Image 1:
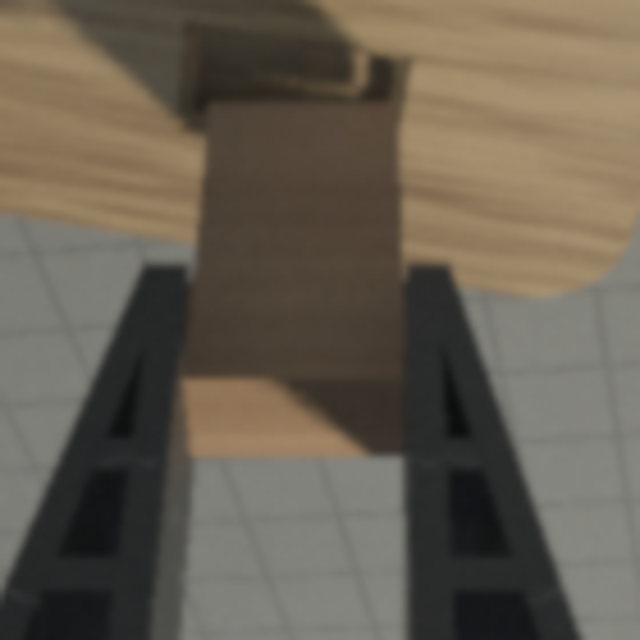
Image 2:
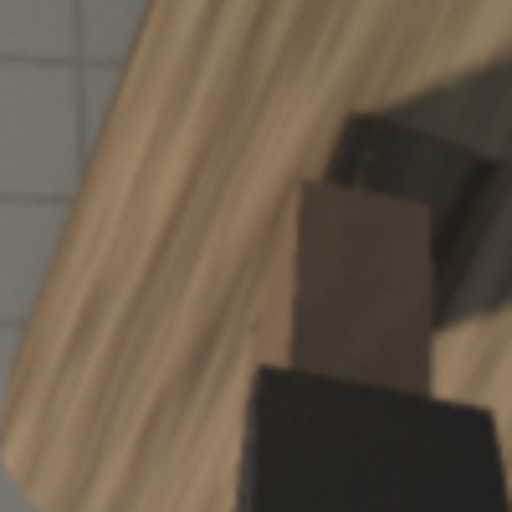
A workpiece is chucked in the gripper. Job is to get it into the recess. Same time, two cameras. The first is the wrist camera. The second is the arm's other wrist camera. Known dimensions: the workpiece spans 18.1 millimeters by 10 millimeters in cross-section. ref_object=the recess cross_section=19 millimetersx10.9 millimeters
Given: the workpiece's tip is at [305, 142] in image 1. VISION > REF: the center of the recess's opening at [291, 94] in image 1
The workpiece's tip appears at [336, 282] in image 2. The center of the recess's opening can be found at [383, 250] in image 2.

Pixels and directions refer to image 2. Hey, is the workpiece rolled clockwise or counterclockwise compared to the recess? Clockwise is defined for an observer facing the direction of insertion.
counterclockwise
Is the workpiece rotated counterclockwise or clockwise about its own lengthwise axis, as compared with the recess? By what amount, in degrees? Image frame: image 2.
7° counterclockwise
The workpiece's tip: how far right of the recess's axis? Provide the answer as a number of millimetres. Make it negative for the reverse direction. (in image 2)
-3.6
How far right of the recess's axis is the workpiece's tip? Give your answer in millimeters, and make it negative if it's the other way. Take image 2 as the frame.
-3.6
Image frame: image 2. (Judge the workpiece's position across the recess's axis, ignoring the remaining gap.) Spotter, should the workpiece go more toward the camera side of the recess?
Yes
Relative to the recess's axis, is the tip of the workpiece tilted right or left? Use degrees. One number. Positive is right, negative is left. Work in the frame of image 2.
1
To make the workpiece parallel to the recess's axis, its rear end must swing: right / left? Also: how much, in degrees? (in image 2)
1° right
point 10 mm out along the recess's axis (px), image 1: [278, 162]
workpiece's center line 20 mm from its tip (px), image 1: [300, 287]
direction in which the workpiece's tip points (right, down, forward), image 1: [0.00, -0.72, 0.70]
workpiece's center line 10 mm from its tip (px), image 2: [333, 370]
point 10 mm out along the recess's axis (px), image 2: [385, 327]
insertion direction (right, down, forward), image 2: [-0.02, -0.65, 0.76]
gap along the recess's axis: 3.1 mm
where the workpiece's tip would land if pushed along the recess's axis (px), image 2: [336, 259]
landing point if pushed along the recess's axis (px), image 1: [309, 122]
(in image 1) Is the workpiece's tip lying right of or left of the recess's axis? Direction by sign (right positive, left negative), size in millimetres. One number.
2.2
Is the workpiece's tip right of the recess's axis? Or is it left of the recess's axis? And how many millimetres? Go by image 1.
2.2 mm right
